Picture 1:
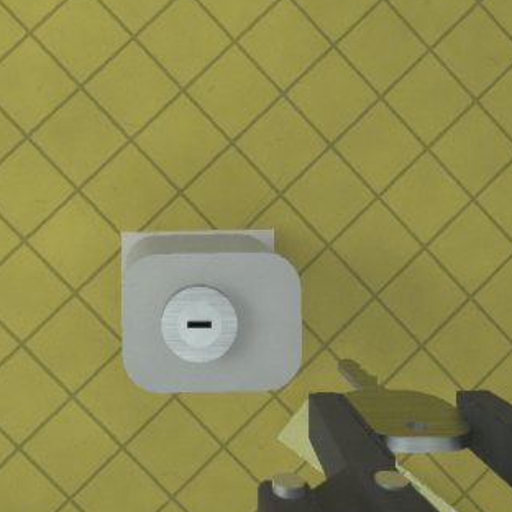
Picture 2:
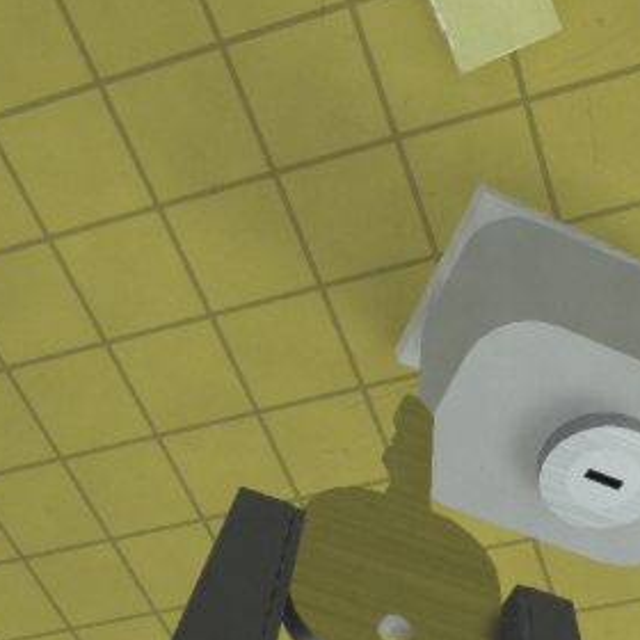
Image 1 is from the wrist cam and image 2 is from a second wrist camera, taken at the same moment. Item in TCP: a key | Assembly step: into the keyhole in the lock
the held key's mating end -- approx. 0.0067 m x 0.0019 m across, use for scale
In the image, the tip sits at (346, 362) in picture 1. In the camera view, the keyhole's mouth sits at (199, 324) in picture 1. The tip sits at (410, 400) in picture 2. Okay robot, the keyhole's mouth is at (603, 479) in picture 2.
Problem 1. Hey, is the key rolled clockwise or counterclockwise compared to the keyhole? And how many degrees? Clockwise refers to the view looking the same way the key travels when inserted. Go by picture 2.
0 degrees
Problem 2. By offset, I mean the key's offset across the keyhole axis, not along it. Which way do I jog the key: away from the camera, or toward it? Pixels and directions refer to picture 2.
away
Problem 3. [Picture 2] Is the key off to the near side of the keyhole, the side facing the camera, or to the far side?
near
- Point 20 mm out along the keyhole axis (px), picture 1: (206, 346)
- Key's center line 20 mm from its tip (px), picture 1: (374, 390)
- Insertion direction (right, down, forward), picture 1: [0.00, -0.01, 1.00]
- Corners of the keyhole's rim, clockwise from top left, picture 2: (589, 467), (624, 481), (618, 490), (582, 476)
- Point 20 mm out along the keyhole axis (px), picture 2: (624, 567)
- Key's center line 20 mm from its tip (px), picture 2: (402, 493)
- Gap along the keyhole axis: 10.9 mm
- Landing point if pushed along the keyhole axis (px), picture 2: (413, 360)
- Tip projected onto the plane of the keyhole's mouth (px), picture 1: (333, 349)
